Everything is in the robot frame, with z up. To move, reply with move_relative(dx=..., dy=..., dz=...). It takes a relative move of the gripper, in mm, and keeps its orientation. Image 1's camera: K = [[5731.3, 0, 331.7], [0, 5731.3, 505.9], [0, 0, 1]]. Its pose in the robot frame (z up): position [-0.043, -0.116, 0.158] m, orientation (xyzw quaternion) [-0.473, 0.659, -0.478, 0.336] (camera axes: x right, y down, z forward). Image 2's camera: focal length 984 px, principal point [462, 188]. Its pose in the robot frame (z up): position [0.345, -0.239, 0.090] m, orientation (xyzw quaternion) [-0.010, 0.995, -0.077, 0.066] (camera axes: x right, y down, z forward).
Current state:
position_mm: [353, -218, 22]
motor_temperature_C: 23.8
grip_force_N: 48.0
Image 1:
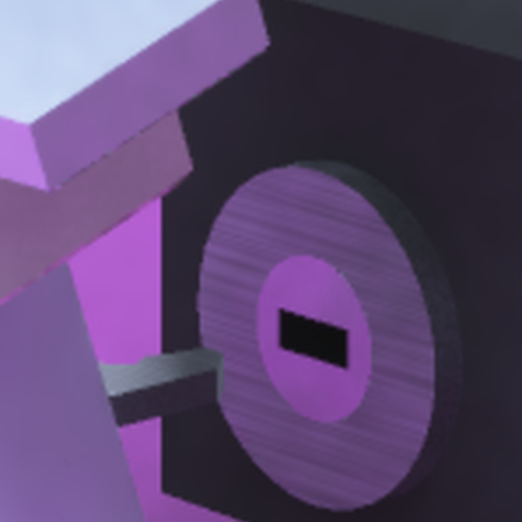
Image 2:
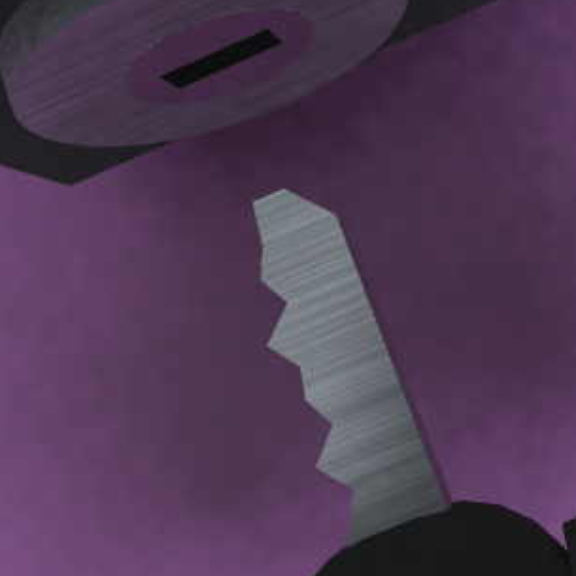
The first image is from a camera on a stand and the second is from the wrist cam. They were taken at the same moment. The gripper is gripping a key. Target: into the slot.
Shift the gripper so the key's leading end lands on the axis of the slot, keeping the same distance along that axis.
move_relative(dx=0, dy=0, dz=0)

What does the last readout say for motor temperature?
23.8 C
